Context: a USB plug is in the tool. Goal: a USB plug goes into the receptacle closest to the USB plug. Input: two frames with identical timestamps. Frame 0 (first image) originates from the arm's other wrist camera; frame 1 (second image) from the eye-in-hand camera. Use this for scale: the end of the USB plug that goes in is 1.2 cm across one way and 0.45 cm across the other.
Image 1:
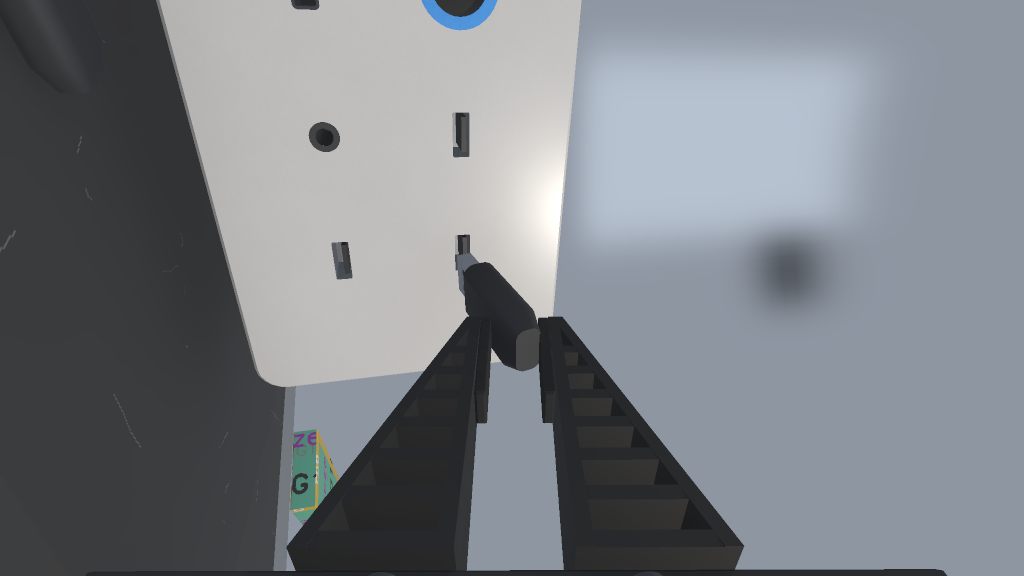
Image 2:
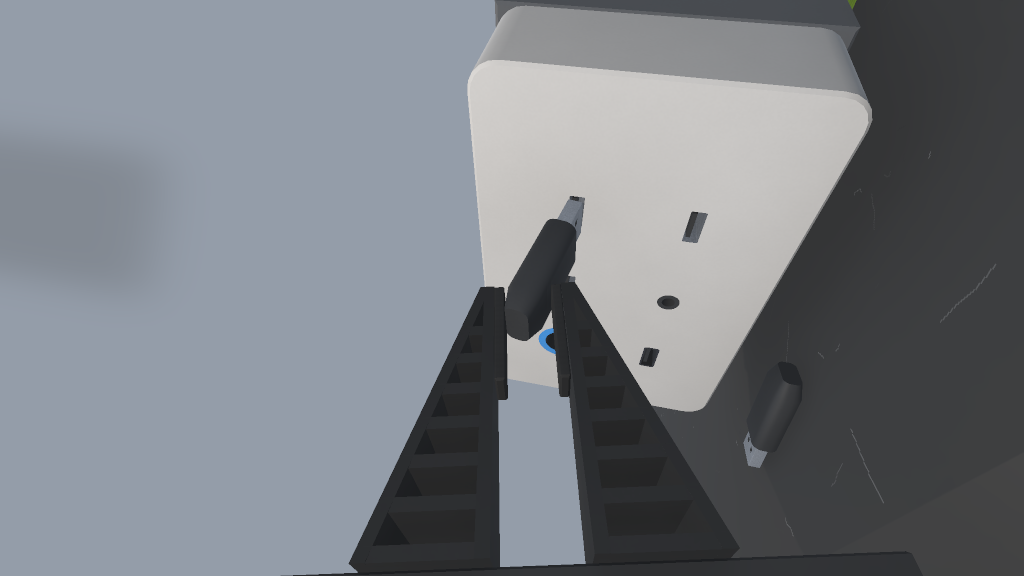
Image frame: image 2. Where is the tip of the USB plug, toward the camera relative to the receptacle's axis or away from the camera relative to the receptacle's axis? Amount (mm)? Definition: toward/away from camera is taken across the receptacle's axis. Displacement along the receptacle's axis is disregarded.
Toward, 3.5 mm
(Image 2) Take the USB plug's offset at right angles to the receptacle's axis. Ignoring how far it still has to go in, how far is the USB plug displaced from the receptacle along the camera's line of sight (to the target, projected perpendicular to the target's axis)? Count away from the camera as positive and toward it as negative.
-3.5 mm
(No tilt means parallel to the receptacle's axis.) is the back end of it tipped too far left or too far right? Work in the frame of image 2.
left
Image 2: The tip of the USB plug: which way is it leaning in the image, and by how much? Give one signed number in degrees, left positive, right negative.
-11°
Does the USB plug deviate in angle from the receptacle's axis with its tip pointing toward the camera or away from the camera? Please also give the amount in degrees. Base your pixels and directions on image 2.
Toward, 1°
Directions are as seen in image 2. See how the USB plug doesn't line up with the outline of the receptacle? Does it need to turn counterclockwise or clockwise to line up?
clockwise
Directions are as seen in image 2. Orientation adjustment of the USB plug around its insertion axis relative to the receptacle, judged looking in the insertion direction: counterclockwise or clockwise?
clockwise
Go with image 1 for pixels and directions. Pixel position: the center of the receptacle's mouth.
(462, 252)
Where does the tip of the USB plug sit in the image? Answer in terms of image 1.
(464, 271)
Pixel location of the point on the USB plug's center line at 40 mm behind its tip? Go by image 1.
(520, 341)
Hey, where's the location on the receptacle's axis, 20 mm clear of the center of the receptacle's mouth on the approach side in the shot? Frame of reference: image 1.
(473, 282)
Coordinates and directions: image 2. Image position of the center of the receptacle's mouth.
(575, 211)
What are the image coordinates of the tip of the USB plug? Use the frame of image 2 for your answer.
(574, 216)
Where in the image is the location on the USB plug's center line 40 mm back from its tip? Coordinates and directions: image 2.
(523, 313)
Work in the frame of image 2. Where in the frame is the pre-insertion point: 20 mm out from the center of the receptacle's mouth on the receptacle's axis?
(566, 257)
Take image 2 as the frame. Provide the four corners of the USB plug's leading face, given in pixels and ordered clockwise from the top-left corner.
(568, 198), (583, 201), (581, 232), (567, 229)
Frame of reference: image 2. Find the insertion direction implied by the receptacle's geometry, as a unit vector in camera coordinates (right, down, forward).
[0.21, -0.76, 0.62]
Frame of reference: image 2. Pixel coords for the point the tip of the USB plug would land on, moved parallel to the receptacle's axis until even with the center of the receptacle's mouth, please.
(577, 203)
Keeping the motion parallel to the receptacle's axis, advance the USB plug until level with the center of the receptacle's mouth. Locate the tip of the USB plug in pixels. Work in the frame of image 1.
(461, 262)
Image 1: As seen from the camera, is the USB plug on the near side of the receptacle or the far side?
far
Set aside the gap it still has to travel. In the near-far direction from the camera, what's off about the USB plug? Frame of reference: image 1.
It's too far from the camera.
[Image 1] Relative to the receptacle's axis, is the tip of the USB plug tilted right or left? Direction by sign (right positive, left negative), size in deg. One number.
-11
